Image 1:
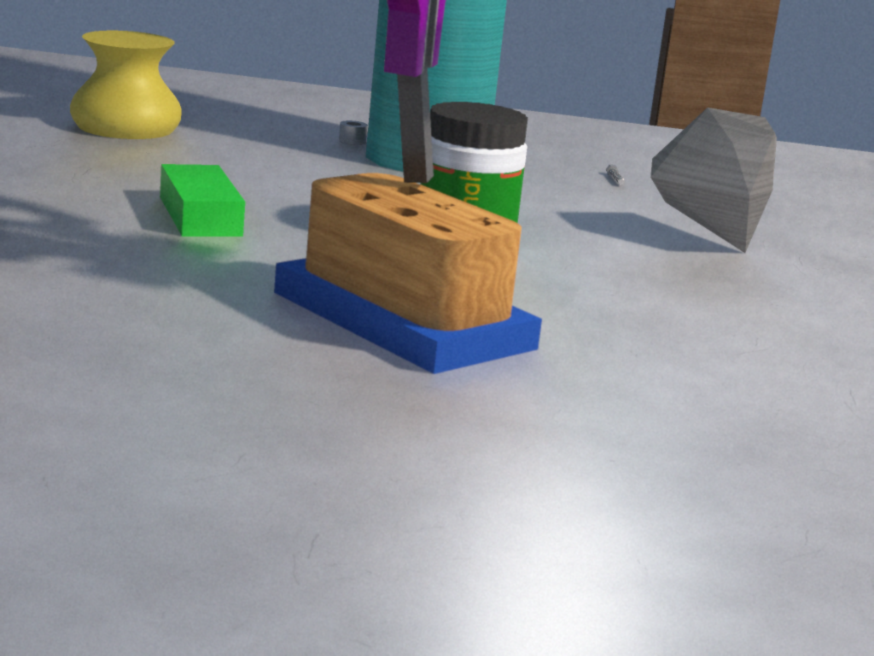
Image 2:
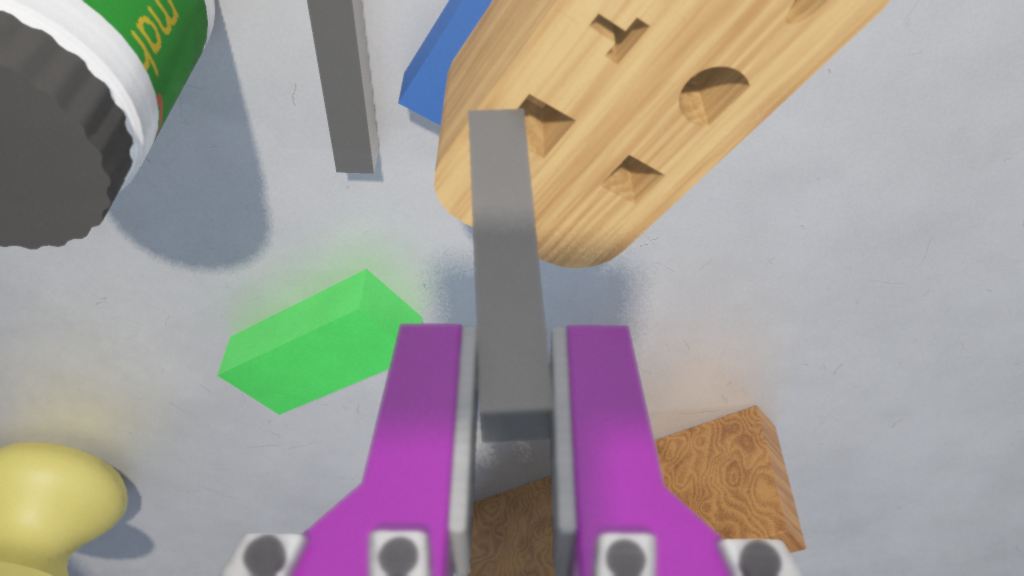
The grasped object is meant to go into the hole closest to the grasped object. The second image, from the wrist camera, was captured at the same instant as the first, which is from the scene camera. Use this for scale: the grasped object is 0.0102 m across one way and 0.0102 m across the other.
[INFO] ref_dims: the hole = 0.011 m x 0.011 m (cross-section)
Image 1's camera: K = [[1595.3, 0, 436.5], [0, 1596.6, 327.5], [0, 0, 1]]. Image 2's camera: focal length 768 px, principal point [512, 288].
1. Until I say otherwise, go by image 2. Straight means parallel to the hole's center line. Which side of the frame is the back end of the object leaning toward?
Right

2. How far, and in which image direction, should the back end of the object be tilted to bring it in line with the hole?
4° to the left

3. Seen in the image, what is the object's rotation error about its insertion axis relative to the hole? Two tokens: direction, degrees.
anticlockwise 33

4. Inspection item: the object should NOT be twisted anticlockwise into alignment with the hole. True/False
True

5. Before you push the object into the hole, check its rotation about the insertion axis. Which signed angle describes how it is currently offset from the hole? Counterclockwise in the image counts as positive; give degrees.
+33°

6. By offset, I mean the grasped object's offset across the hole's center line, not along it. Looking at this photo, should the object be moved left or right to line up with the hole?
It should be moved right.

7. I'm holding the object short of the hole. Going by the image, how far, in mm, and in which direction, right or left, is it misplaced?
7.7 mm, left

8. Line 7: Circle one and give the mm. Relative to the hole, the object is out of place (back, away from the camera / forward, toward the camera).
Forward, toward the camera, 2.0 mm

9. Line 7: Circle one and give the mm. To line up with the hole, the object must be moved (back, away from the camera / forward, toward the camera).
Back, away from the camera, 2.0 mm

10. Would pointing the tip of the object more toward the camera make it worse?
Yes
